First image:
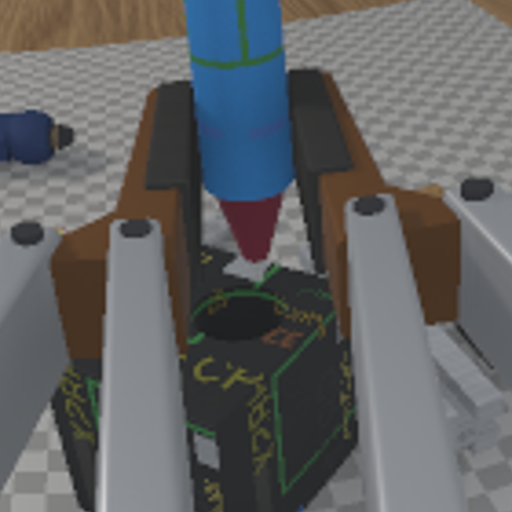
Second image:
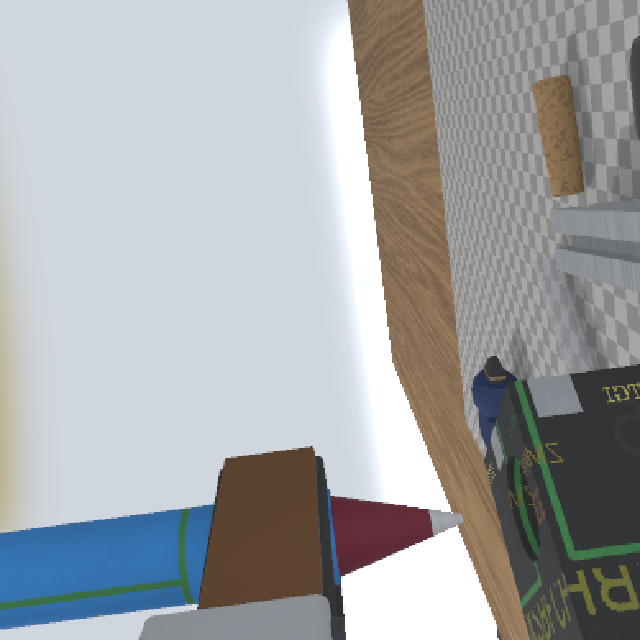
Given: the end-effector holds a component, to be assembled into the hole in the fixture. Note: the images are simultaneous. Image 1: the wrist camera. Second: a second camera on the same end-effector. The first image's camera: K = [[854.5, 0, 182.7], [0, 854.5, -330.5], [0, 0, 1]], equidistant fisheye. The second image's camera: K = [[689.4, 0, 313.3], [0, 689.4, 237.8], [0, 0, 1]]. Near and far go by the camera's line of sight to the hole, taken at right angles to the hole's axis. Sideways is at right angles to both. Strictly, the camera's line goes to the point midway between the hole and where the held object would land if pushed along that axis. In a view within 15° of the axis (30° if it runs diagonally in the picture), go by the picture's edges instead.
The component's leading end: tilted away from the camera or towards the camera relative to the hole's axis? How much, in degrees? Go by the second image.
0°

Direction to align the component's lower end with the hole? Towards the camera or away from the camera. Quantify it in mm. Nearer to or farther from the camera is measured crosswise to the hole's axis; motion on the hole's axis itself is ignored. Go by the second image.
8 mm away

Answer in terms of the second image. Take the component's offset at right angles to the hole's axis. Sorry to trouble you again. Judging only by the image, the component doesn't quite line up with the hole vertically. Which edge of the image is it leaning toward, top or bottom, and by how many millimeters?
Bottom, 1 mm

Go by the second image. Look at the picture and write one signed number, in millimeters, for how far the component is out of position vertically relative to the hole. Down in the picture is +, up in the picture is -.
+1 mm
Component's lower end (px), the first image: [258, 279]
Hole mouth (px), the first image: [239, 312]
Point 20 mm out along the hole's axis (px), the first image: [232, 244]
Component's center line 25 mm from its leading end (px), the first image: [249, 183]
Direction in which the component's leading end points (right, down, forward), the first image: [0.10, 0.99, -0.09]
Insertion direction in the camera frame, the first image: [0.10, 0.99, -0.09]
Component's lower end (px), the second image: [461, 518]
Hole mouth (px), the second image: [522, 507]
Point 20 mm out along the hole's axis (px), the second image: [430, 519]
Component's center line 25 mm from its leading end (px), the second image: [340, 534]
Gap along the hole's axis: 14 mm
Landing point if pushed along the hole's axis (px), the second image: [531, 509]
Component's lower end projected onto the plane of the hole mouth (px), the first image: [262, 327]

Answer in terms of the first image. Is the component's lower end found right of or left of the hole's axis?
Right
